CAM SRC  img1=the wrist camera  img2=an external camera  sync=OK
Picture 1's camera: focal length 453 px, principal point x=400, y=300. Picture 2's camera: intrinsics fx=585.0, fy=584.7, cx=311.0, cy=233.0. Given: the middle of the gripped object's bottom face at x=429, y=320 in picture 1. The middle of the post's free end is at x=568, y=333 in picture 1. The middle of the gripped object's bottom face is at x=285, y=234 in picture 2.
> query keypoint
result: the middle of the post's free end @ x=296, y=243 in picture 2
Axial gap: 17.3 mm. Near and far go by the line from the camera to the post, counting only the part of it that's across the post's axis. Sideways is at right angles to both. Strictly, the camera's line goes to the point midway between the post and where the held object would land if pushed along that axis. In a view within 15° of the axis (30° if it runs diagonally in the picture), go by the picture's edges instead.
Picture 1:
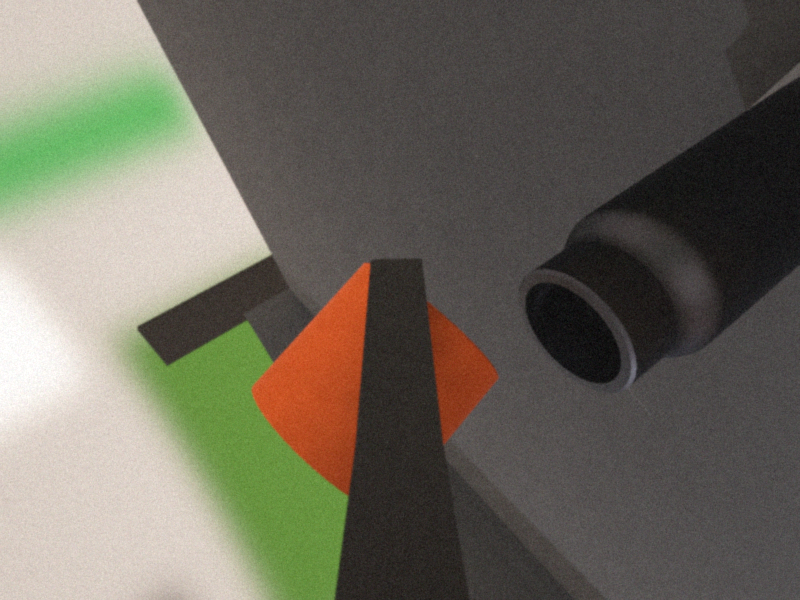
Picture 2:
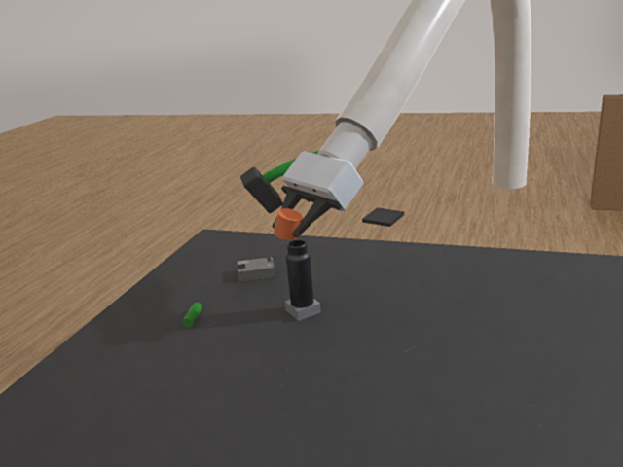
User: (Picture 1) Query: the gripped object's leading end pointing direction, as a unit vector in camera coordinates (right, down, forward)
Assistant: [0.66, -0.74, 0.13]
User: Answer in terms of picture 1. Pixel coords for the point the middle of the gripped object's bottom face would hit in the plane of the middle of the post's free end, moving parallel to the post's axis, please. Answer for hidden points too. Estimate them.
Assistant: x=506, y=270
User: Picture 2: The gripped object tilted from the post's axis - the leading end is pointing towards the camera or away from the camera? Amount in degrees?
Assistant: away, 5 degrees
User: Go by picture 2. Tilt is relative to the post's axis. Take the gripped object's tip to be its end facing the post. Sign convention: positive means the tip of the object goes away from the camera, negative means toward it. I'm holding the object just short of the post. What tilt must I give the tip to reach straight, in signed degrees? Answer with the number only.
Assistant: -5
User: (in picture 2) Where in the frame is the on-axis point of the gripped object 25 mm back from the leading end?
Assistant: x=290, y=215
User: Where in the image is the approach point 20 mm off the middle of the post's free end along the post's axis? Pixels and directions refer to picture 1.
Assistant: x=476, y=403
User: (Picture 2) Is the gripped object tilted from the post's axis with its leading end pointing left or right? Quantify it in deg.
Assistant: left, 18 degrees
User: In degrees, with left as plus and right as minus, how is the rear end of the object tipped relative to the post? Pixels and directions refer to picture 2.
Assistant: -18°
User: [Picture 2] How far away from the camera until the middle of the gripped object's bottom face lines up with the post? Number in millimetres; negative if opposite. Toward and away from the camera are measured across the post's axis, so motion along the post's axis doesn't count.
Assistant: +9.1
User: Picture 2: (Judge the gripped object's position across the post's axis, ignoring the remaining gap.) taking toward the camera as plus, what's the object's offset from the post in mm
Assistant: +9.1 mm
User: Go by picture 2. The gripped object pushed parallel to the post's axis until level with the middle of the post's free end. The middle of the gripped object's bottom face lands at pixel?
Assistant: x=286, y=247
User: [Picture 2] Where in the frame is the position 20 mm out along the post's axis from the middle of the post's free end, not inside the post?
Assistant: x=295, y=228
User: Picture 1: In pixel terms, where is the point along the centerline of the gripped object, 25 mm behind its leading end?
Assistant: x=328, y=438
